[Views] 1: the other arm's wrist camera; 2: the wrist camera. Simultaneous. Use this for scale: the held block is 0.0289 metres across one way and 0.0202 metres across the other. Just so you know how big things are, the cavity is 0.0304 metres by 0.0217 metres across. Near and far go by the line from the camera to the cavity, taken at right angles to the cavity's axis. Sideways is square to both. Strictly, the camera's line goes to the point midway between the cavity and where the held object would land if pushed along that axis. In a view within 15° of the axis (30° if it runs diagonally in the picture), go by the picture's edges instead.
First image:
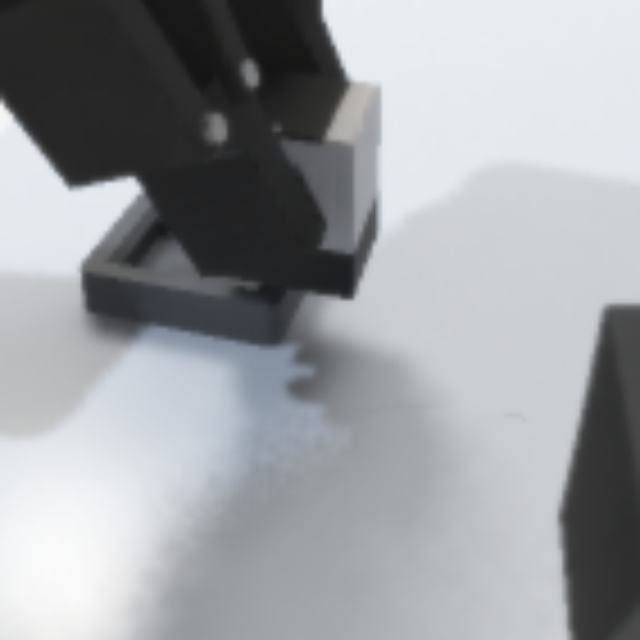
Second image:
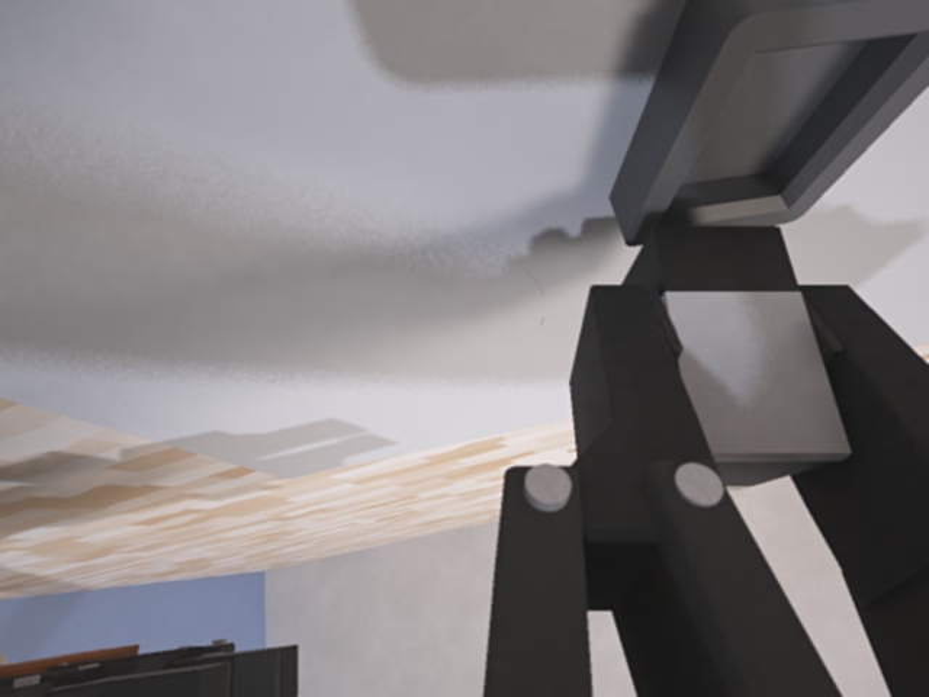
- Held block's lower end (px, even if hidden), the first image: x=295, y=255
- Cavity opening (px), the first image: x=204, y=243
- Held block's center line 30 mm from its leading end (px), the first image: x=289, y=134
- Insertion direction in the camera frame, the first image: [-0.04, 0.74, 0.67]
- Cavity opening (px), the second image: x=775, y=147
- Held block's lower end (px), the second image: x=680, y=271
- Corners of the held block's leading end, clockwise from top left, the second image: x=655, y=225, x=771, y=225, x=699, y=307, x=609, y=307
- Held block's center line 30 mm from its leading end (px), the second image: x=712, y=431
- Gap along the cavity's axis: 6.4 mm
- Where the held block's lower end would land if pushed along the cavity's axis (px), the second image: x=668, y=243
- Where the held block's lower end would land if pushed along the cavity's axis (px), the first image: x=294, y=282

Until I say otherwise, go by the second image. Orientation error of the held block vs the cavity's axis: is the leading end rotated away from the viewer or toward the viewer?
Away

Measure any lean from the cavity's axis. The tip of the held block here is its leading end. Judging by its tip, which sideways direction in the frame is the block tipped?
Right

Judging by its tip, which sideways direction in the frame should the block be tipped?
Left

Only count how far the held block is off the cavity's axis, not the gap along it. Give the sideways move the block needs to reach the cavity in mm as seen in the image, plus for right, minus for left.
+20.1 mm

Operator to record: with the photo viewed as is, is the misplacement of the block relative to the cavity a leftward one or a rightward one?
Leftward

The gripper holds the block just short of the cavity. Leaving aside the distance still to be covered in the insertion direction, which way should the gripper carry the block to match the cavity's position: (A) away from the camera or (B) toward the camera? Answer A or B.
B

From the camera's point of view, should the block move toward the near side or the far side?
Toward the near side.

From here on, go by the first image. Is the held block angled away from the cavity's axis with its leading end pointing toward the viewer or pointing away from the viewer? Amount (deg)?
Away, 9°

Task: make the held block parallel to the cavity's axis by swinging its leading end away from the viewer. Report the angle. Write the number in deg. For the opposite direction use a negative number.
-9

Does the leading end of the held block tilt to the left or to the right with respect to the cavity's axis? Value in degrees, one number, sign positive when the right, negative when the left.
4

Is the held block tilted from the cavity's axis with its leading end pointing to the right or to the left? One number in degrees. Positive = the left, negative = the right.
-4
